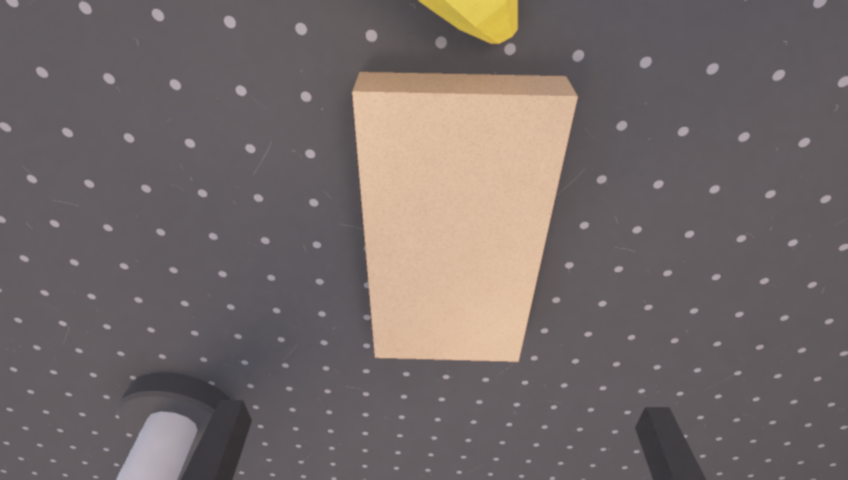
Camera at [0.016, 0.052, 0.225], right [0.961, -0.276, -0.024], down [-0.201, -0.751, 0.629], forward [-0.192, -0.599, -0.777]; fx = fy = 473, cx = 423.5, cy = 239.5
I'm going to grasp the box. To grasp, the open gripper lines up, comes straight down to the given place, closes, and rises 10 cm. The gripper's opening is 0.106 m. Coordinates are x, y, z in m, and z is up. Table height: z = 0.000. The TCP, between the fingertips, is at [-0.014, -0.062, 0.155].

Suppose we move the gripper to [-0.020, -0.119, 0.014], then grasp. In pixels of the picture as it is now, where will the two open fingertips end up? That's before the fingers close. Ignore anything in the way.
[363, 245] and [547, 247]

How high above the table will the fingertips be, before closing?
0.014 m

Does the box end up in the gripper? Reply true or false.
true
